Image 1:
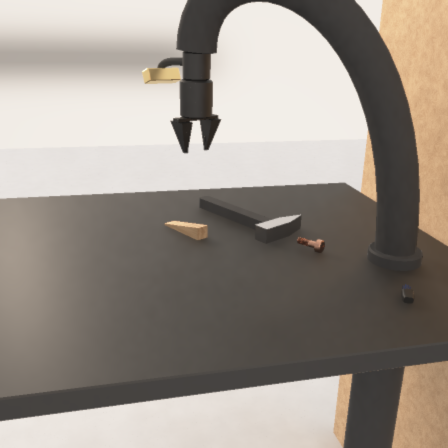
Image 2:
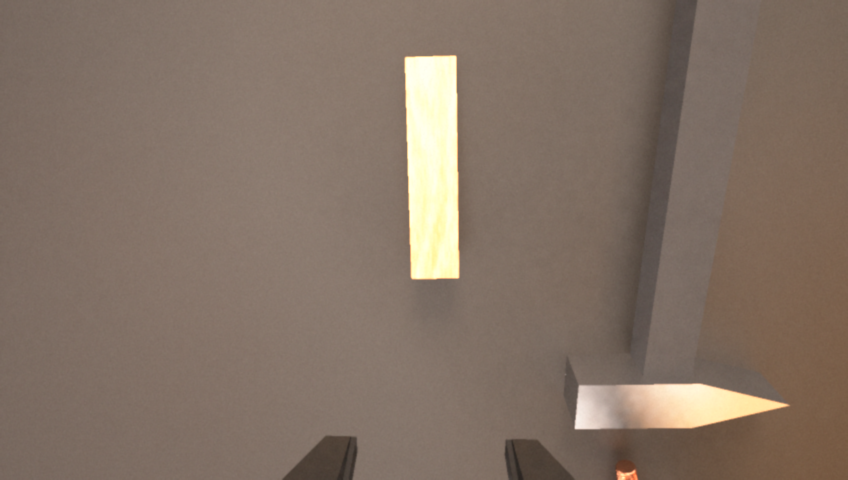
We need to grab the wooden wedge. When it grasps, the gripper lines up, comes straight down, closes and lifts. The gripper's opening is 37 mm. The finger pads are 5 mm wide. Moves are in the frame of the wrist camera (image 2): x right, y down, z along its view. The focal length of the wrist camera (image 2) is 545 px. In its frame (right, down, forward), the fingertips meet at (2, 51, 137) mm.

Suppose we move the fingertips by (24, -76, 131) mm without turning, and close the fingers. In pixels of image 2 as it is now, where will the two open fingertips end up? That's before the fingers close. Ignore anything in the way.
(437, 189) and (513, 190)

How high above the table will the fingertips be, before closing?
8 mm

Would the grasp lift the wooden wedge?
No.

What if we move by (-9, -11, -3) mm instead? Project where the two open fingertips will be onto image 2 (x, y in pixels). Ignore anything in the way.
(319, 403) and (469, 406)

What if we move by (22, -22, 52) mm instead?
(440, 324) and (547, 325)

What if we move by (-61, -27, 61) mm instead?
(208, 305) and (310, 306)

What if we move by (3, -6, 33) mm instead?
(378, 386) and (498, 388)

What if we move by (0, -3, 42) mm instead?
(372, 386) and (485, 387)

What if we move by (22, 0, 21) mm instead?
(440, 416) and (569, 419)

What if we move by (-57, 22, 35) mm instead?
(191, 471) and (308, 474)
